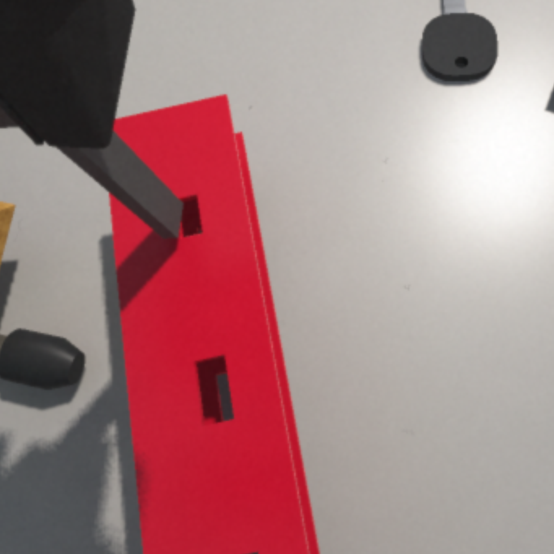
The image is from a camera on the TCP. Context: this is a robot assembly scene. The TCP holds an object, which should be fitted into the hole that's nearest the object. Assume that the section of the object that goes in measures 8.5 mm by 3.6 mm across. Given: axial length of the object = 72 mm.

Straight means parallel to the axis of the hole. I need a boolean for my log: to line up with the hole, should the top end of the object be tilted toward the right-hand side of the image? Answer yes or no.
yes
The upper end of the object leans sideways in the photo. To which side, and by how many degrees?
Left, 6°
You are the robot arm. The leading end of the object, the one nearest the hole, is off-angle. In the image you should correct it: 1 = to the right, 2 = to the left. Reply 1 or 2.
2
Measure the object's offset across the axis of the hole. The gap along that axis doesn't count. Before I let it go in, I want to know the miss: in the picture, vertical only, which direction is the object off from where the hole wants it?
Down
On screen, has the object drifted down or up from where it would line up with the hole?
Down
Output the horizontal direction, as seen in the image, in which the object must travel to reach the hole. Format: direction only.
right
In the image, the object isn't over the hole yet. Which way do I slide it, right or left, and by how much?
Right, 3 mm
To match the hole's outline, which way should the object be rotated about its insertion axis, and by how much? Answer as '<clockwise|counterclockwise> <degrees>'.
counterclockwise 15
